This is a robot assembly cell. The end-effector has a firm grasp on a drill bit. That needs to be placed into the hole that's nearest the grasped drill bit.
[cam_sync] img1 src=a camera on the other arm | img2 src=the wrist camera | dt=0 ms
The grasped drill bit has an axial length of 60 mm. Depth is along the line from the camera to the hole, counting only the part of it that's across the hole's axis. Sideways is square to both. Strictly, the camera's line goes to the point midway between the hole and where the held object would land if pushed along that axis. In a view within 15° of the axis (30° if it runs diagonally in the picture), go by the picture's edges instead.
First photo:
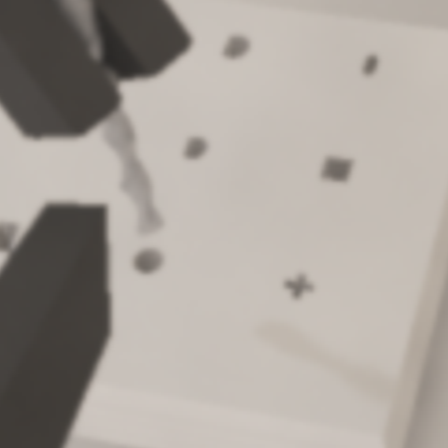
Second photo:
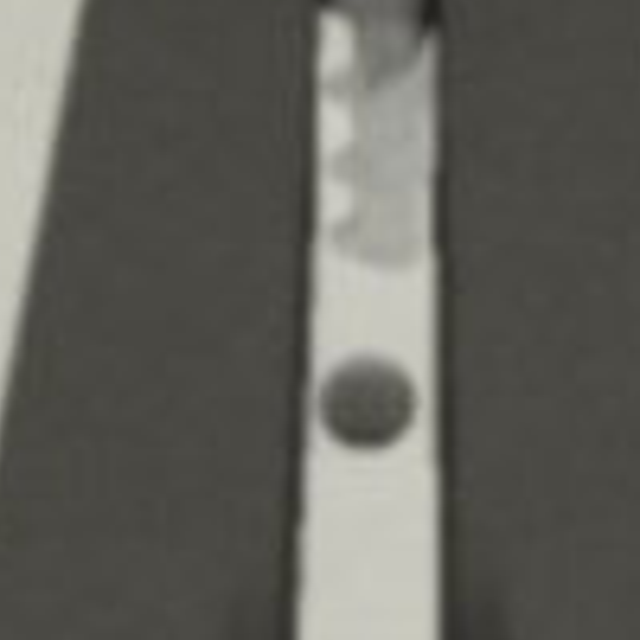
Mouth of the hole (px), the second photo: [367, 402]
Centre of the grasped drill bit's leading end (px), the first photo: [150, 228]
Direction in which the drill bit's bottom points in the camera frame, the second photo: [-0.05, 0.36, 0.93]
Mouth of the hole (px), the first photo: [148, 260]
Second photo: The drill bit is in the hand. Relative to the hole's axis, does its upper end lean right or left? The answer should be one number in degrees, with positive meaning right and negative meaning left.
0.0
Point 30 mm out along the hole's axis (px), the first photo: [97, 116]
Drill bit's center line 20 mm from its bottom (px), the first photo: [116, 127]
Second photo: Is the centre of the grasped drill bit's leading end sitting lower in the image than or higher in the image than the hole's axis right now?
Higher
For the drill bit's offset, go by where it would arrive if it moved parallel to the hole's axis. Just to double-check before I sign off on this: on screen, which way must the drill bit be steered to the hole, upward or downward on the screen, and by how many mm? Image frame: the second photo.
Downward, 3.6 mm
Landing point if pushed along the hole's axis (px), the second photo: [373, 316]
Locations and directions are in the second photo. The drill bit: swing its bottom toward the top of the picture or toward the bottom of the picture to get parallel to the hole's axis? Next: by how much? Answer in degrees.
0.0°
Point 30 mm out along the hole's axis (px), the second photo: [369, 197]
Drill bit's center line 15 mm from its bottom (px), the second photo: [375, 132]
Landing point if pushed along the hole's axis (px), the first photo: [166, 275]
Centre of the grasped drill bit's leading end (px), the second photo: [374, 245]
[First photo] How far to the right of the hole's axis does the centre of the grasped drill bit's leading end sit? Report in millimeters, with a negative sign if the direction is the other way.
1.6
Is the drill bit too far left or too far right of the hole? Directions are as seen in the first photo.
right
